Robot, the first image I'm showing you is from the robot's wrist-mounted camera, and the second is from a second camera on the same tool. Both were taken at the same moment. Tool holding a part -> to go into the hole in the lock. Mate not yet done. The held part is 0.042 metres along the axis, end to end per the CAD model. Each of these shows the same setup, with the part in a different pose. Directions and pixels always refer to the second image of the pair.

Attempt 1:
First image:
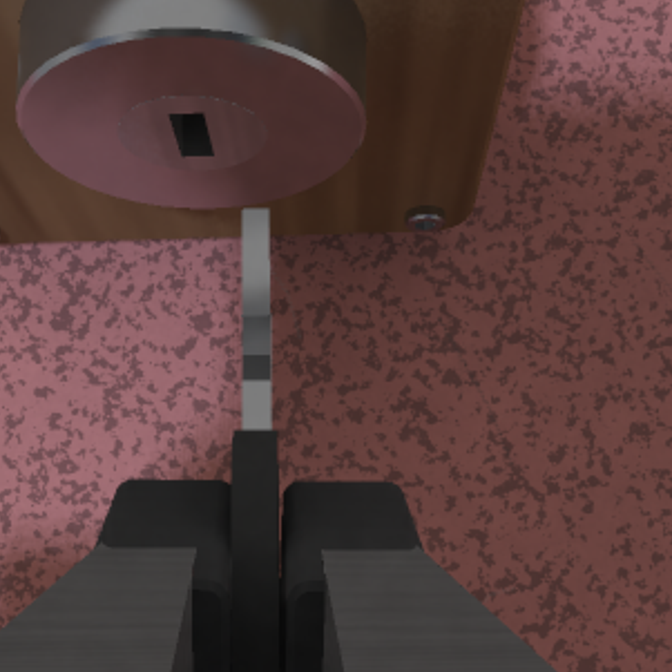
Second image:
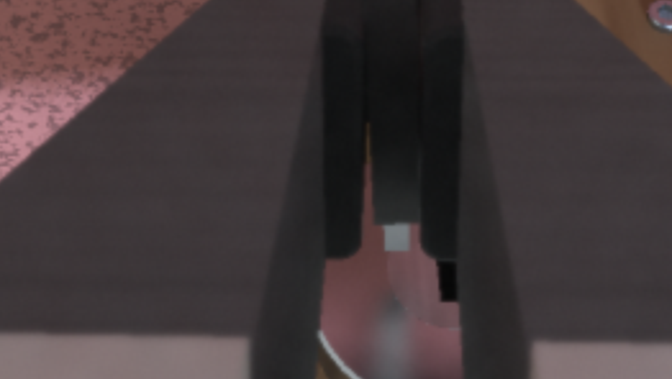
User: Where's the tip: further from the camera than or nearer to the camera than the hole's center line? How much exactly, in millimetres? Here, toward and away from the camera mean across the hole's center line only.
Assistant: Nearer, 1.5 mm
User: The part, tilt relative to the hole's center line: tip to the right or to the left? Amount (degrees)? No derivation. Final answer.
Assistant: Right, 1°
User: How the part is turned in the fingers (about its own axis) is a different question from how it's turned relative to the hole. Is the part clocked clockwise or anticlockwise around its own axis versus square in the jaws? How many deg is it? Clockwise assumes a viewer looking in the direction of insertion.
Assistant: Anticlockwise, 1°
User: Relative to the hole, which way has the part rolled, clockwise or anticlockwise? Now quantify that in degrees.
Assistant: Clockwise, 3°
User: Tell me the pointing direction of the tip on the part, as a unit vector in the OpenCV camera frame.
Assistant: [0.02, 0.64, 0.77]

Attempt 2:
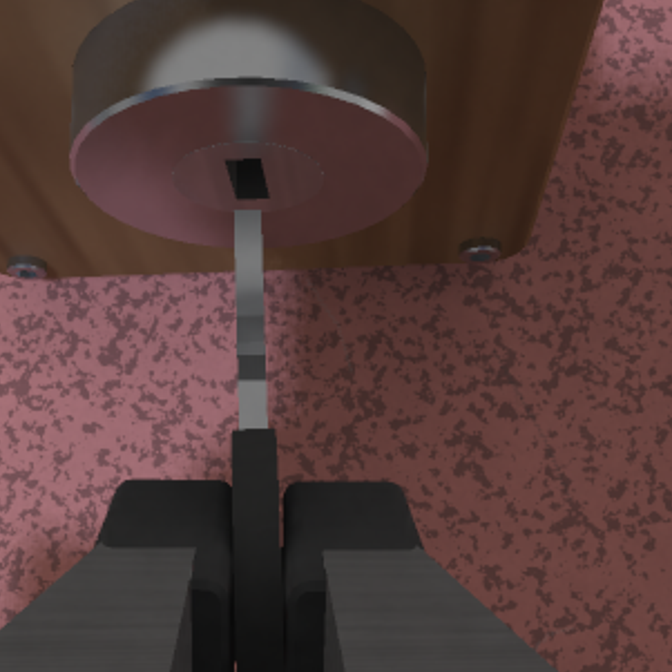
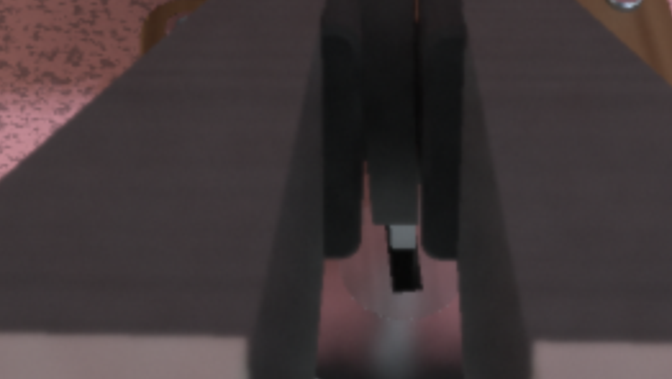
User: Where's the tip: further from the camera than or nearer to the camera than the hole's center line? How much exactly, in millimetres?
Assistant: Further, 0.3 mm
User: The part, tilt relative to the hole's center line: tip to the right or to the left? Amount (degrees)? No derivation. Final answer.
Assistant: Right, 2°
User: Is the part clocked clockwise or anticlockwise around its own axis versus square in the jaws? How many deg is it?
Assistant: 0°
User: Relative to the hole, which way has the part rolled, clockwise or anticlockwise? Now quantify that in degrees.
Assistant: Clockwise, 7°
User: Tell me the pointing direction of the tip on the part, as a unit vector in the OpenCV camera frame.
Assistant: [0.04, 0.63, 0.77]
